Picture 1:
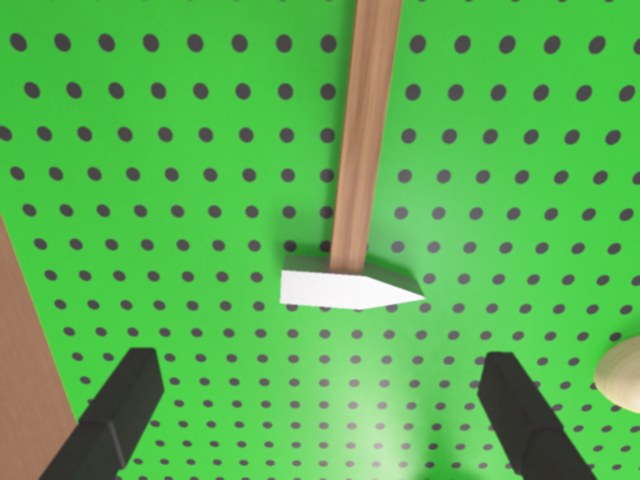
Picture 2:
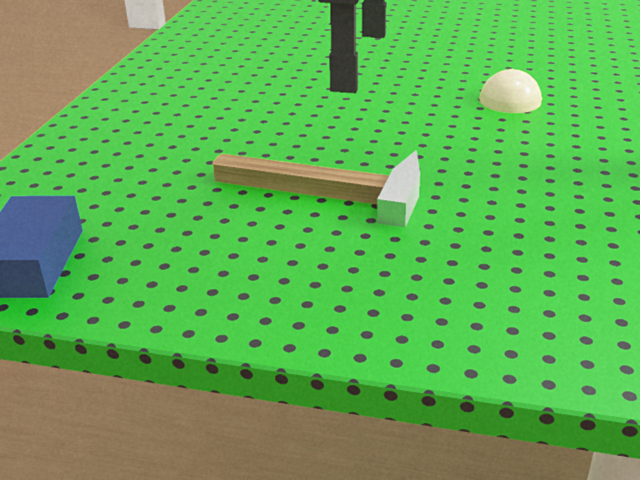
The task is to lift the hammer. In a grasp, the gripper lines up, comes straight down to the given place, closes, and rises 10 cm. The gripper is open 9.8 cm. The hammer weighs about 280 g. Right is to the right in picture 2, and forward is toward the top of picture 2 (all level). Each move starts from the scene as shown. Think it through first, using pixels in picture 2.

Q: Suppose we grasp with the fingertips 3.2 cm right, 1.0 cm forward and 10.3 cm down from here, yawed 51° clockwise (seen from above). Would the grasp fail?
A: Open fingertips: (344, 194) and (451, 166)
Their height above the table: 1.7 cm
Way in: clear.
The fingers overlap it by 0.5 cm from their tips.
Width at the pads: 3.8 cm
Once gripped, the pads press on it about 5° from head-on.
Weight: about 280 g
Center of mass: (390, 189), 1.2 cm horizontally from the middle of where it's gripped
The pads can hold that.
Answer: No

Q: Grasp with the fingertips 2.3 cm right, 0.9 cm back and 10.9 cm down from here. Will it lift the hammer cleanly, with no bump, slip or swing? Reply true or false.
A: Open fingertips: (379, 232) and (400, 169)
Their height above the table: 1.1 cm
Way in: a finger hits the hammer at (411, 158).
Answer: false

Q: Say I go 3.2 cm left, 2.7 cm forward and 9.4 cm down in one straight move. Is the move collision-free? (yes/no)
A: Path of the gripper's tip: (360, 61) to (319, 162)
Height above the table: 12.0 cm to 2.6 cm
Nothing is in the way.
Answer: yes
